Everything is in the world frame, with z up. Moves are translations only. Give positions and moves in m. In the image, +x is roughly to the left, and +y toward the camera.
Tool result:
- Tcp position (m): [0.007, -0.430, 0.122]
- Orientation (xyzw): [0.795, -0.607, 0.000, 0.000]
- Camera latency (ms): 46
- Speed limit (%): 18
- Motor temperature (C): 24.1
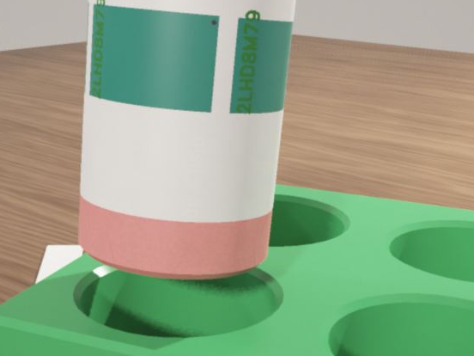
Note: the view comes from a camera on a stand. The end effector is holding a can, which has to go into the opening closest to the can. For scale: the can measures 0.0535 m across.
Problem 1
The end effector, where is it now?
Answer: [0.007, -0.430, 0.122]
